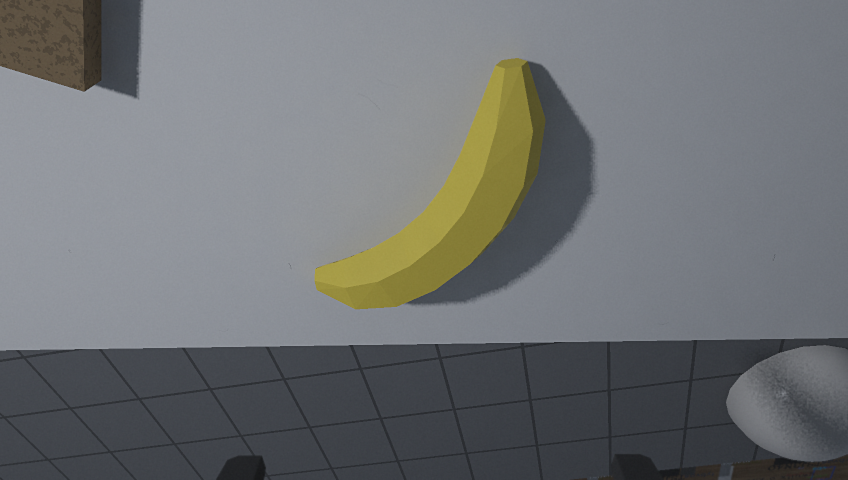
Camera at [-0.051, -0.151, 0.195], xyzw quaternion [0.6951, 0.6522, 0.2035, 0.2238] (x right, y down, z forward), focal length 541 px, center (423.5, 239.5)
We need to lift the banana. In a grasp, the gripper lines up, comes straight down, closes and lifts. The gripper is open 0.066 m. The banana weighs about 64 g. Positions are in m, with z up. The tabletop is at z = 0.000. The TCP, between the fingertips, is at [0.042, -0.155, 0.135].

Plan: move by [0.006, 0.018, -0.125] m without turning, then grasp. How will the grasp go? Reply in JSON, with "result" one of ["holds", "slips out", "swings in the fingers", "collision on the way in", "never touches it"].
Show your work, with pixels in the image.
Open fingertips: [394, 171] and [566, 168]
Their height above the table: 0.010 m
Way in: clear.
The fingers overlap it by 0.018 m from their tips.
Width at the pads: 0.033 m
Once gripped, the pads press on it about 10° from head-on.
Weight: about 64 g
Center of mass: [442, 223], 0.033 m horizontally from the middle of where it's gripped
The pads can hold that.
Answer: {"result": "holds"}

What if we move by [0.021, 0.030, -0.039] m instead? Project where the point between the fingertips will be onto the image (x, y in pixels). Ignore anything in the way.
[551, 372]
